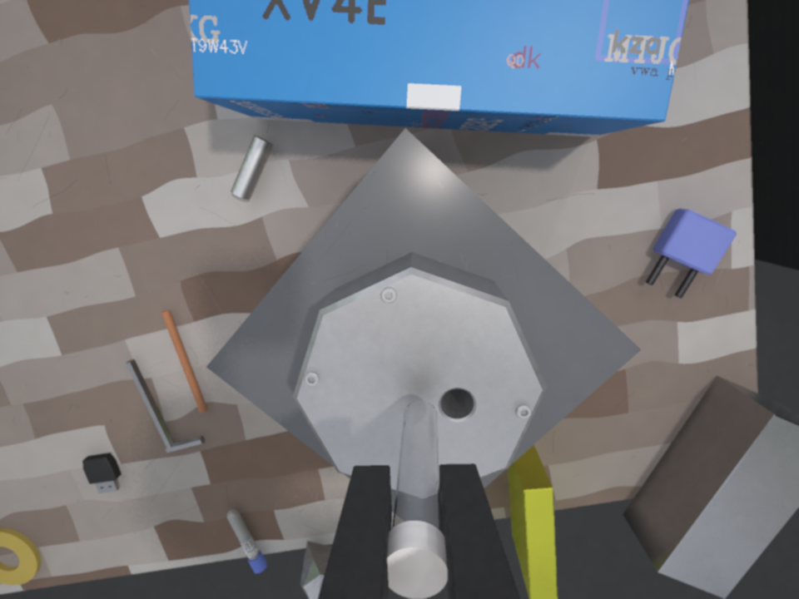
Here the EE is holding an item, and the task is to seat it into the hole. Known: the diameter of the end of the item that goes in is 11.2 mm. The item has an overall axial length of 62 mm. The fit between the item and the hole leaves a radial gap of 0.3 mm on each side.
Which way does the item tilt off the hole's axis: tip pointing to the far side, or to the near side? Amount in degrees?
Near side, 2 degrees
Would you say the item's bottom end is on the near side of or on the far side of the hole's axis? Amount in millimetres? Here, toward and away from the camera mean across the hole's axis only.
Near side, 2 mm
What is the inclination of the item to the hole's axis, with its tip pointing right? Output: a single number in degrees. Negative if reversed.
2
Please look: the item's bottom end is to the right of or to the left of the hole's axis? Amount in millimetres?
Left, 13 mm
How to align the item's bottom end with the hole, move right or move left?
Right
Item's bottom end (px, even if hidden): (420, 413)
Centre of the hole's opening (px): (457, 405)
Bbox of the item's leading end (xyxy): [405, 400, 435, 427]
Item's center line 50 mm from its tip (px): (416, 528)
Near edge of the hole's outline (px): (456, 389)
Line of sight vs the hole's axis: 28 degrees
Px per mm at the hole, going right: 2.9
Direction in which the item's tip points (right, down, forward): [0.07, -0.29, 0.95]
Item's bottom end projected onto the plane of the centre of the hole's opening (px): (420, 401)
